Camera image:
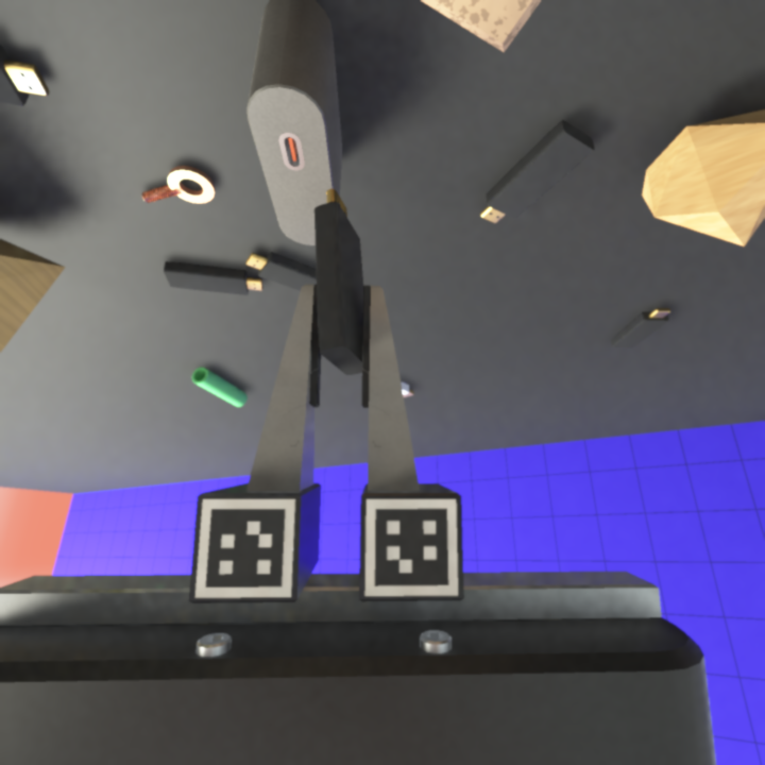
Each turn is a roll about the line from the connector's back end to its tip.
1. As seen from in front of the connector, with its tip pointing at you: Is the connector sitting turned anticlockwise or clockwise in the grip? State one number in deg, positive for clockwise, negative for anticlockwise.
20
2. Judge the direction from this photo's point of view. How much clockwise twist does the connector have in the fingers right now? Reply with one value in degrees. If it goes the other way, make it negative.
-20
